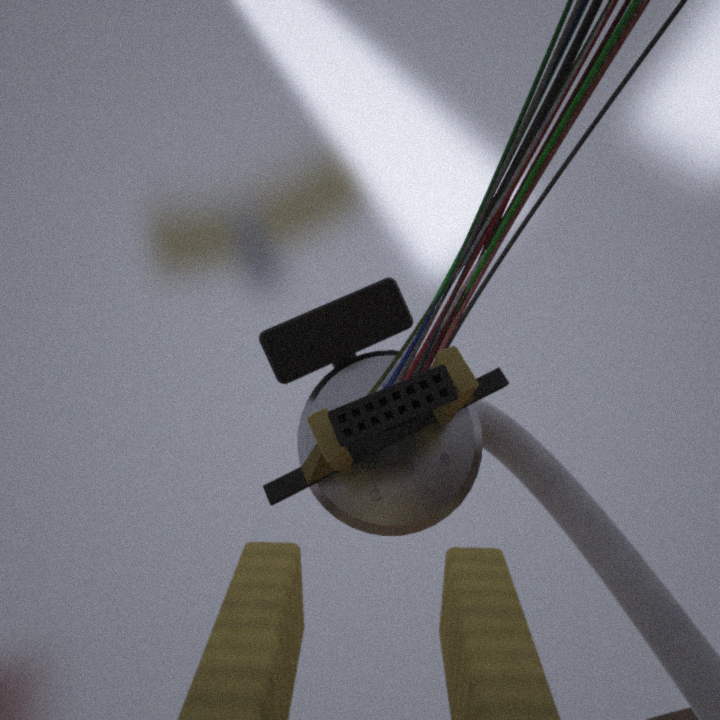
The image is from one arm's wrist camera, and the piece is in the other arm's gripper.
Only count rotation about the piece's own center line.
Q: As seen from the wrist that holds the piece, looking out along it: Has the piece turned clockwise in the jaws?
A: no
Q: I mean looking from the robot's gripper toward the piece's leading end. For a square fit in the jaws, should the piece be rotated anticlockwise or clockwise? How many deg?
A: 4 degrees clockwise
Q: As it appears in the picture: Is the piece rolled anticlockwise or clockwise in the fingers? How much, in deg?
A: 4 degrees clockwise
